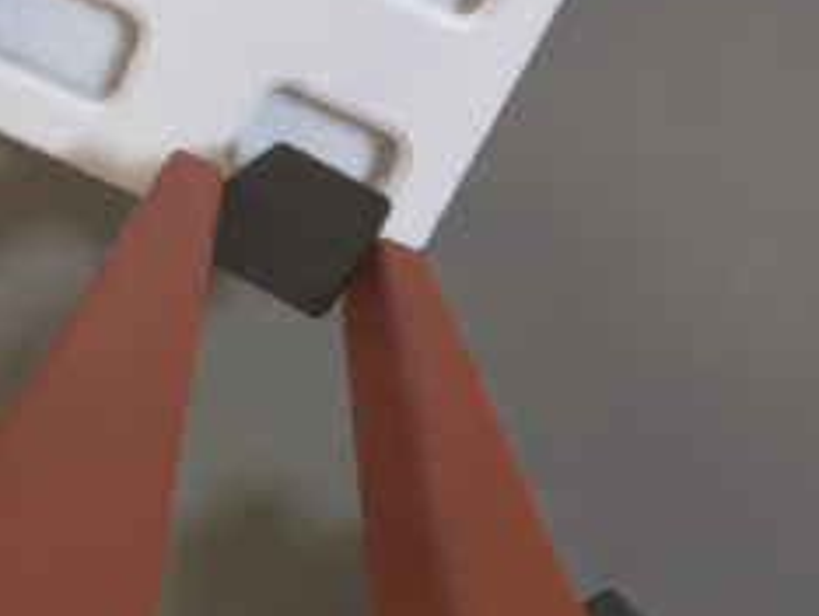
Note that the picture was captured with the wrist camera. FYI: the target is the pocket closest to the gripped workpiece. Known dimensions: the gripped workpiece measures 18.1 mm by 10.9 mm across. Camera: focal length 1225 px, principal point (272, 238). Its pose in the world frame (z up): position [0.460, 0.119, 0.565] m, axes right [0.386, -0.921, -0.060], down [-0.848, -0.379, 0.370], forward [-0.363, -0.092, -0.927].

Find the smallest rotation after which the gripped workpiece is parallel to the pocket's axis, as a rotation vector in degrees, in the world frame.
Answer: [13, -1, 0]

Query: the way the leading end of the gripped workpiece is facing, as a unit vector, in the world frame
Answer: [-0.01, -0.23, -0.97]

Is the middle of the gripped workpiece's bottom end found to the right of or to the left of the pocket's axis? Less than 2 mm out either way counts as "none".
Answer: none

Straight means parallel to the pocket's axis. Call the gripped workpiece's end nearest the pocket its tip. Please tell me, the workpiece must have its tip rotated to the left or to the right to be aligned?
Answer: To the left.

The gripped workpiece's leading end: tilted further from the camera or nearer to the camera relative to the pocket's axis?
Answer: further

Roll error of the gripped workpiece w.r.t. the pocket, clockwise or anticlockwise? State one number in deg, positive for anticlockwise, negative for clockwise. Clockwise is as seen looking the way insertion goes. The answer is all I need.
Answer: 1

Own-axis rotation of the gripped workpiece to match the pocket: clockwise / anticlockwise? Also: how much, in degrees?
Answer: clockwise, 1 degree

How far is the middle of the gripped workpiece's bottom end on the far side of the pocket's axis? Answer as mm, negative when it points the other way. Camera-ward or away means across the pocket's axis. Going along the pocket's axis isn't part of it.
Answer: 2.3

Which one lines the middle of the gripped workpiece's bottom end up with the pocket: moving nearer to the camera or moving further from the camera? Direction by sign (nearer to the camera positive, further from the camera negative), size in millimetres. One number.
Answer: 2.3

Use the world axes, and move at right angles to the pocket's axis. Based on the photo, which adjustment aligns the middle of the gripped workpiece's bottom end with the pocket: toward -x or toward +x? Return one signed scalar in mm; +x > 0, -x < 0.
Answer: 2.0

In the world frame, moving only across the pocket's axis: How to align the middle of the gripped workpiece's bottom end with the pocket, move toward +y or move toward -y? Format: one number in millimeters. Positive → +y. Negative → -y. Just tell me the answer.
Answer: 1.3
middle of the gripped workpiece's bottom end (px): (318, 203)
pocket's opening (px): (318, 158)
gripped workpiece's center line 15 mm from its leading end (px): (289, 232)
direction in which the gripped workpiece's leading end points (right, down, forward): [0.27, -0.26, 0.93]
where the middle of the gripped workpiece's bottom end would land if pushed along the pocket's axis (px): (321, 174)
